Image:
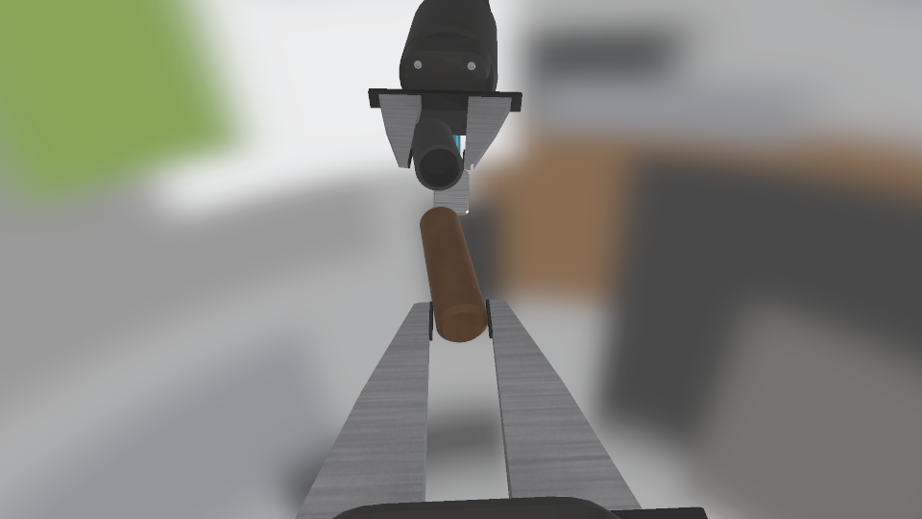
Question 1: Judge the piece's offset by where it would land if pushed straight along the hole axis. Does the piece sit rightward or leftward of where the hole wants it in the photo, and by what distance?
Leftward, 6.7 mm
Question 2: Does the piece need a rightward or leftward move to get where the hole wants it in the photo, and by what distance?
Rightward, 6.7 mm
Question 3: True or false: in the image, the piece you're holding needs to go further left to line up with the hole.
False
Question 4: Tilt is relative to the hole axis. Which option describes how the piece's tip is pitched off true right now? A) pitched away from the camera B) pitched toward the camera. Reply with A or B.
B
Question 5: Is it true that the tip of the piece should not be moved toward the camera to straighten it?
Yes
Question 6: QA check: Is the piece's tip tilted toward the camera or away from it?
The tip is tilted 2.7° toward the camera.
